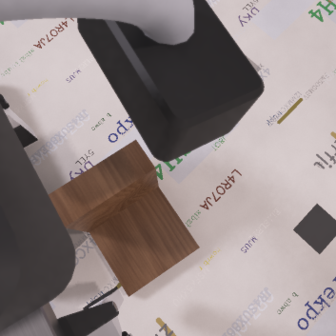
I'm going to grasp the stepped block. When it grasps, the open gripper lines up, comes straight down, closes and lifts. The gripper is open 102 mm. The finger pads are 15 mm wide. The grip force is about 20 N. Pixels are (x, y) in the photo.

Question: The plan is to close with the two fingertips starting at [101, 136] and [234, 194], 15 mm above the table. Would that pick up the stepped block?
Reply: No.
